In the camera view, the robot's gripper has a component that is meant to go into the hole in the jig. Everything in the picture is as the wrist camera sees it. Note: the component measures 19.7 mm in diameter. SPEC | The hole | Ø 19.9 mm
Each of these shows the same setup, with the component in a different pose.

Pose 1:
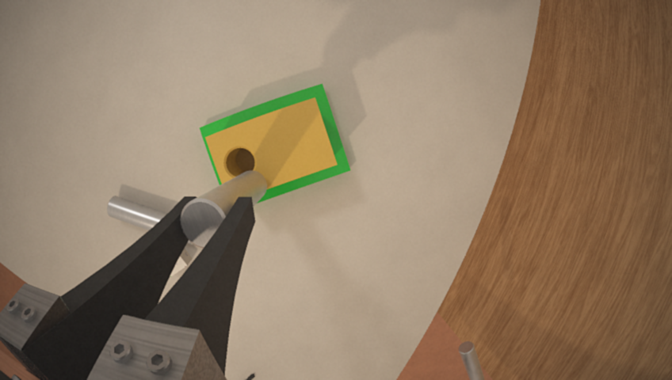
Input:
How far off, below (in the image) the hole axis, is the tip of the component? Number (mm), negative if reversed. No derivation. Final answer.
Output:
14.4
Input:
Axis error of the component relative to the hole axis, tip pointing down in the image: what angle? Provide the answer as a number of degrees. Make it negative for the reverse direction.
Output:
0
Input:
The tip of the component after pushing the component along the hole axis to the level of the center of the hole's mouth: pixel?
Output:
(253, 184)

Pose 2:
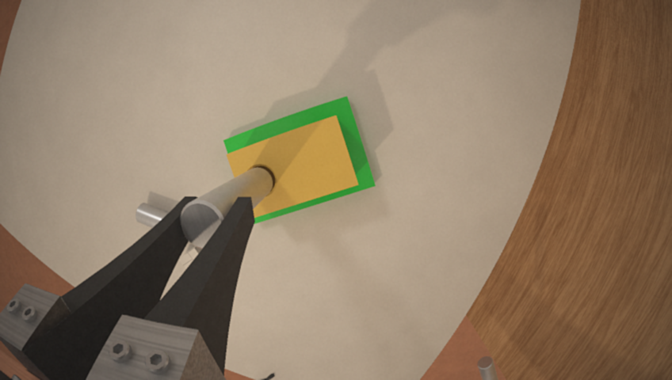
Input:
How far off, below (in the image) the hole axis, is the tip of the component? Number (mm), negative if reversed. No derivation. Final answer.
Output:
0.0
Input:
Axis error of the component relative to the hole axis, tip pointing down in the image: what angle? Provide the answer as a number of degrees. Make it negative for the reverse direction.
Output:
0
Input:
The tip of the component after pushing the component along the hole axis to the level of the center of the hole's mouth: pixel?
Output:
(260, 180)

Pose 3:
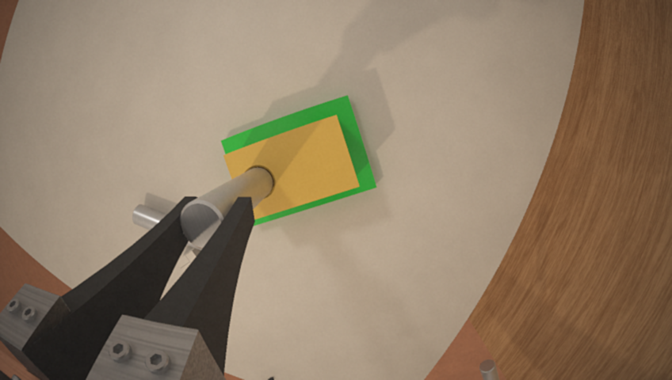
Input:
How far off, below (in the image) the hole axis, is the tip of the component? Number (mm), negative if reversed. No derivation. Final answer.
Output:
0.1
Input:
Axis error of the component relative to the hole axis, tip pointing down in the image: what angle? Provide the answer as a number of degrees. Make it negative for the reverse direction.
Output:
0
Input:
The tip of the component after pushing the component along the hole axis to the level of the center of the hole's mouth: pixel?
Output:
(258, 182)
